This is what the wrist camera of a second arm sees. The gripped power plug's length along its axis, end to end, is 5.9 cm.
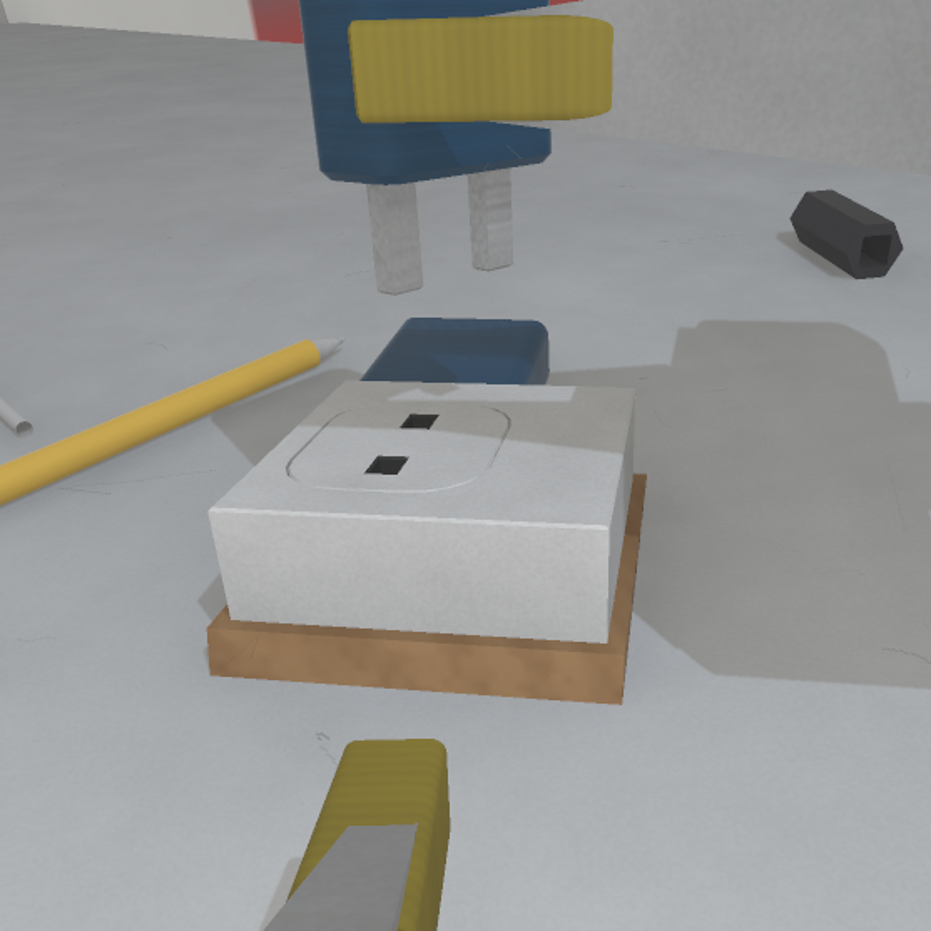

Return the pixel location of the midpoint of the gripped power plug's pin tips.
x=449, y=279
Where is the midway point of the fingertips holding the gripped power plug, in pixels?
x=412, y=68
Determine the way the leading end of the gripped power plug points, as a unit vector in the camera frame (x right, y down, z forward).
[0.02, 0.86, 0.50]
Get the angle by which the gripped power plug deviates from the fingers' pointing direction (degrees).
90°
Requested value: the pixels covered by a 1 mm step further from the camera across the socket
2.0
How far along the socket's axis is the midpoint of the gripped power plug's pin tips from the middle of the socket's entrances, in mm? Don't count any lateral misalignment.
28.1 mm
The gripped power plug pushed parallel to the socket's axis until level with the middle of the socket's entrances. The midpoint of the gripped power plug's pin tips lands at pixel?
x=459, y=439
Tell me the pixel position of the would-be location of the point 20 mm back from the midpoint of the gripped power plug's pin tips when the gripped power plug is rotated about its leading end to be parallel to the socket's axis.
x=440, y=146
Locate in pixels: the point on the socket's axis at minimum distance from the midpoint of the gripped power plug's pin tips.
x=388, y=281
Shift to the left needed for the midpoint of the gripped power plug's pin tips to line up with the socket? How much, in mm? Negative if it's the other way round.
9.9
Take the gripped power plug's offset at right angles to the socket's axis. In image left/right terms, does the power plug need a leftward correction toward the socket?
Yes
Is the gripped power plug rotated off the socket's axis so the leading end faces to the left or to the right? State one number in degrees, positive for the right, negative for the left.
0
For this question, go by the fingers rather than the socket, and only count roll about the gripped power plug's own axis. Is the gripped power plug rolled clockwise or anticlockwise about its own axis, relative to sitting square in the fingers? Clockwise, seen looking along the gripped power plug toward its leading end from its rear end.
Clockwise
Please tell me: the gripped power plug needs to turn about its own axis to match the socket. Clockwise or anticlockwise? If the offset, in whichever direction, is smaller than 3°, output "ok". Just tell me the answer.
Anticlockwise
